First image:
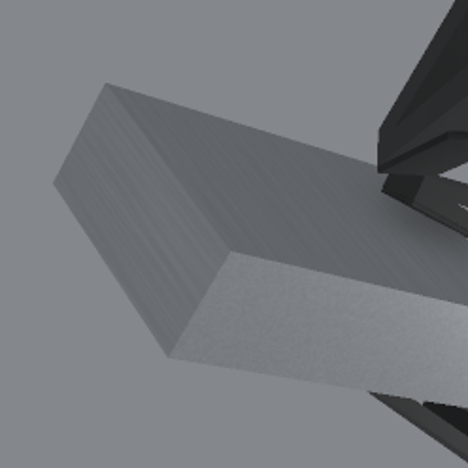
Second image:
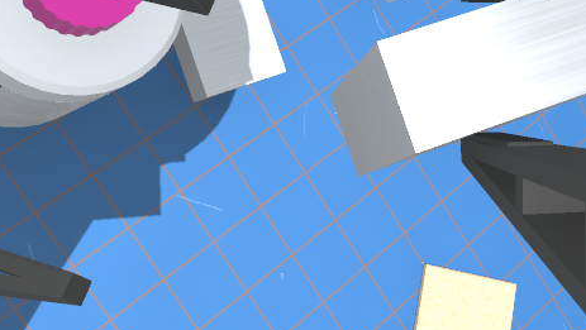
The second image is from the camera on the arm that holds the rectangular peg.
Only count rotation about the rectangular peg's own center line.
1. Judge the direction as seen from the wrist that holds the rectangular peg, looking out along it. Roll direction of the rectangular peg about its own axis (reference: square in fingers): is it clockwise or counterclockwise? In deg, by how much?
18 degrees counterclockwise
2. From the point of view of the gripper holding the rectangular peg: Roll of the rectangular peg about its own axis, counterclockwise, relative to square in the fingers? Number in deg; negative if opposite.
18
